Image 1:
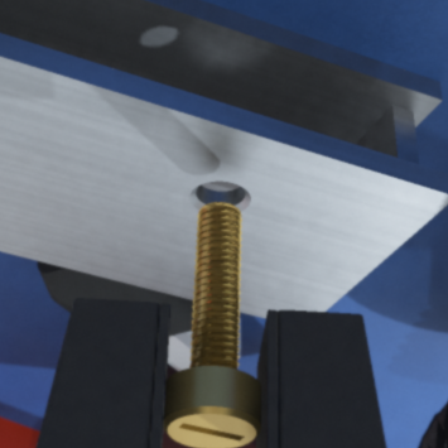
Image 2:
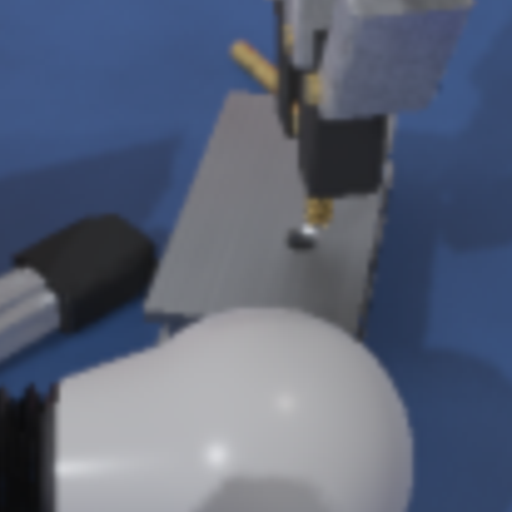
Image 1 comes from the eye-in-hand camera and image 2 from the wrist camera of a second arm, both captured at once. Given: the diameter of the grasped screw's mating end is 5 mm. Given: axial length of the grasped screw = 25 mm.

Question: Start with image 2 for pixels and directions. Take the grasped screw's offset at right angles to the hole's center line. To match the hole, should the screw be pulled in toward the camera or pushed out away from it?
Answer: Pulled in
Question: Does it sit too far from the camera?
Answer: Yes.
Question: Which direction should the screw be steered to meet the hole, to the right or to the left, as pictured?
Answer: It should be steered to the left.
